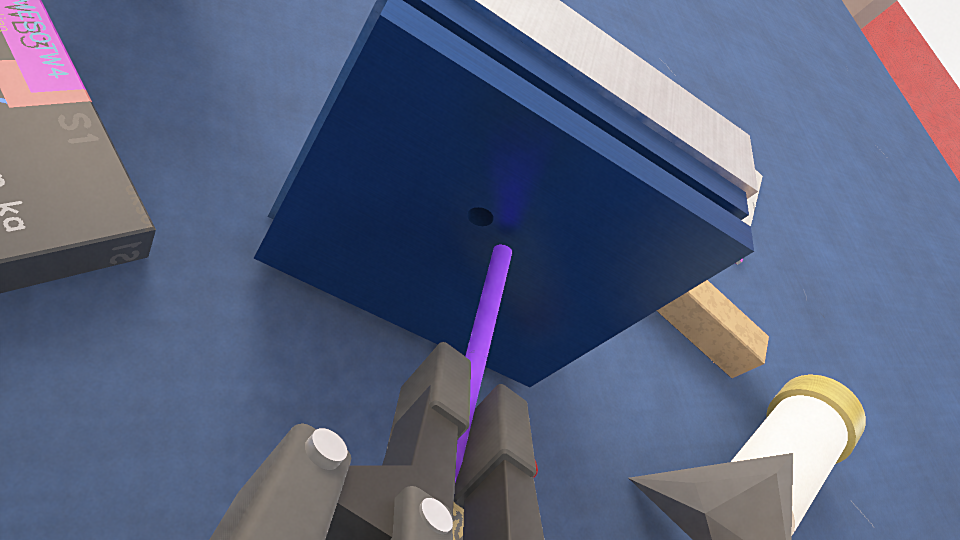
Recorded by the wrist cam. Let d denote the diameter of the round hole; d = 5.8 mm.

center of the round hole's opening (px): [480, 216]
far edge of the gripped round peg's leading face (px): [501, 256]
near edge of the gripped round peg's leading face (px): [504, 245]
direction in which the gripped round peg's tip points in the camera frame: [0.21, -0.79, 0.57]
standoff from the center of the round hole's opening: 3.2 mm
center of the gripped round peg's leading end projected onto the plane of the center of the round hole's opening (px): [504, 240]
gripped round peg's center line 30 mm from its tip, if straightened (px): [479, 367]
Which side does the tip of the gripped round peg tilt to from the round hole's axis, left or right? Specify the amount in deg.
right, 2 degrees
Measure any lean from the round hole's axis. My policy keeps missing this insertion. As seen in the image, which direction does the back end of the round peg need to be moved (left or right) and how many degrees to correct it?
Right, 2 degrees
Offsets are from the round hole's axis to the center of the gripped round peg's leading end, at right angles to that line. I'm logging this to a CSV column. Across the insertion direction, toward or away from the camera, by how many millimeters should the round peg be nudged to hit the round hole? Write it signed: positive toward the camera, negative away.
5.7
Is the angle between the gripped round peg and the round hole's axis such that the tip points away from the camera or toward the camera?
toward
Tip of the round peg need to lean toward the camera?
No
